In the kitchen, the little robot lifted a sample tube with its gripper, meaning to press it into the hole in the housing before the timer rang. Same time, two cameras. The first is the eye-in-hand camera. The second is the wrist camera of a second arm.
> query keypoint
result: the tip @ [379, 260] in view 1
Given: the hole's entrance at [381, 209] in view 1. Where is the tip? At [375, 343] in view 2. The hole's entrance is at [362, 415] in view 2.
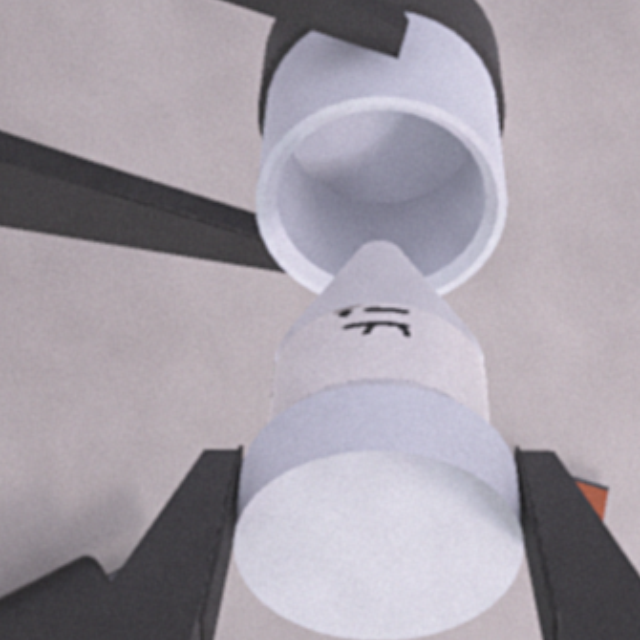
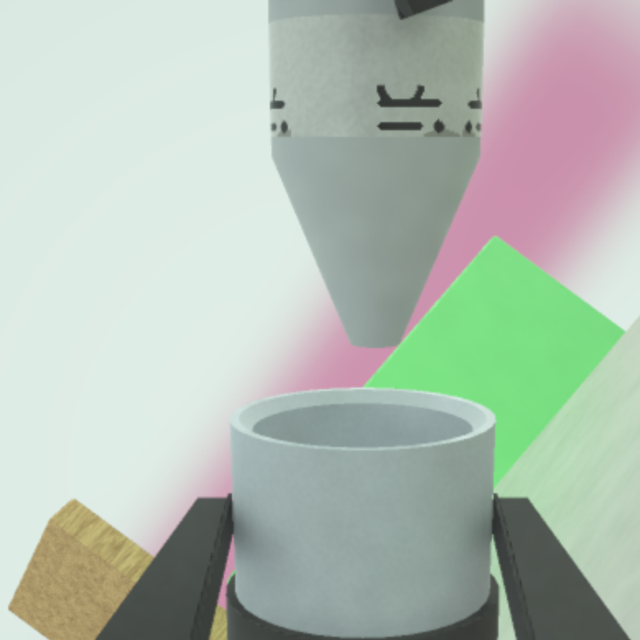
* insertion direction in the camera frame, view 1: [0.01, -0.71, 0.70]

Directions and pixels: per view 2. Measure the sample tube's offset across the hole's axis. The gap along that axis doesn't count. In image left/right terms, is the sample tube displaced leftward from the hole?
No

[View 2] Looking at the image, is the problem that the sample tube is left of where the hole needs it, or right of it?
It's right of it.
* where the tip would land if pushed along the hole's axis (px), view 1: [379, 219]
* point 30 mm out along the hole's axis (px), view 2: [362, 205]

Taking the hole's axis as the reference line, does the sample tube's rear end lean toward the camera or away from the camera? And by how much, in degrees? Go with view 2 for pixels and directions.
0 degrees
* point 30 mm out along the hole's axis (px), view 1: [381, 334]
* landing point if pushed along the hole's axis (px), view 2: [374, 415]
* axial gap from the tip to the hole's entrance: 10.6 mm
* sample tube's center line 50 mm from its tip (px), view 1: [378, 504]
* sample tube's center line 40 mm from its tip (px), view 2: [376, 46]
